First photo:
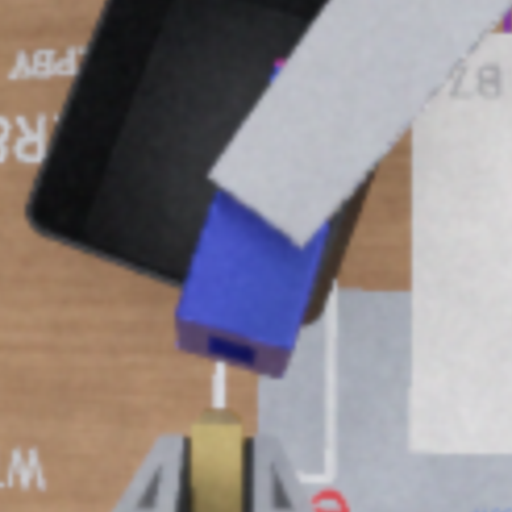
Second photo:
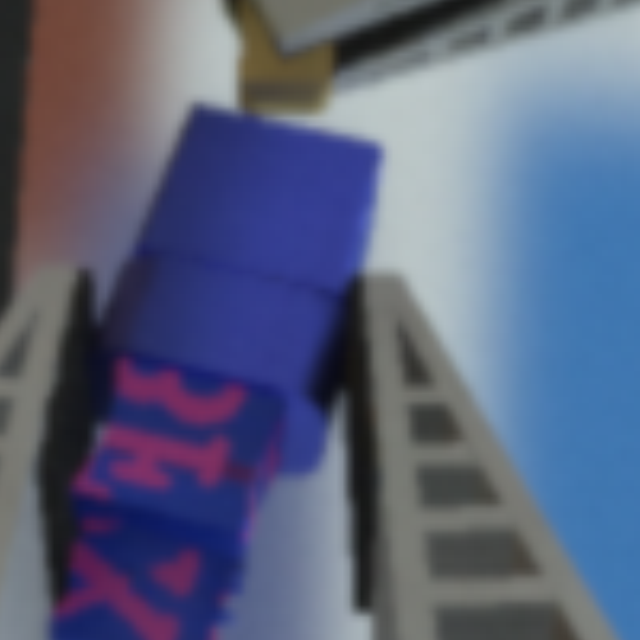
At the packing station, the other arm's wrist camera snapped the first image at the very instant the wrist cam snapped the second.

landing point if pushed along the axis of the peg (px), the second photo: (283, 100)
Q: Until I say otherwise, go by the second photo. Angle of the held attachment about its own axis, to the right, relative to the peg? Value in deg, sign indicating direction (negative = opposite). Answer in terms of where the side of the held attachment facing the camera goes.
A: -1
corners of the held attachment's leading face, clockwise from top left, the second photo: (190, 98), (385, 141), (370, 245), (190, 204)
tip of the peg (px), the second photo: (284, 108)
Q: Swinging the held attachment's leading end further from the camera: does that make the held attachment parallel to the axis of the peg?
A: no
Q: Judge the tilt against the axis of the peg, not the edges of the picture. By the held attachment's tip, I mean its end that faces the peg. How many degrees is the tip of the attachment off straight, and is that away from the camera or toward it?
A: 17°, away from the camera
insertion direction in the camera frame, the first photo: [0.00, 1.00, -0.07]
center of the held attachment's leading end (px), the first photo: (231, 350)
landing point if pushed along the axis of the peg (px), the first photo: (231, 409)
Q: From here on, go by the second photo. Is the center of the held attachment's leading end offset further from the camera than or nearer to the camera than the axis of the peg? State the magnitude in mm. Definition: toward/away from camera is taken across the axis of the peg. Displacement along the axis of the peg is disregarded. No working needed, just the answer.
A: nearer, 2 mm
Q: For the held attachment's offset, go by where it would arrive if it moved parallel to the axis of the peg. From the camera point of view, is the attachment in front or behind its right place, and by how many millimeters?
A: In front, 2 mm
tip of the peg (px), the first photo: (218, 409)
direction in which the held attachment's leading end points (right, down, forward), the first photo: [-0.28, 0.91, -0.31]
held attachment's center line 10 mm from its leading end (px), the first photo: (250, 288)
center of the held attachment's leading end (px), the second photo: (283, 175)
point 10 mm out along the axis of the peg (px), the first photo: (218, 342)
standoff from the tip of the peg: 9 mm
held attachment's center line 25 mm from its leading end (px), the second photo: (219, 364)
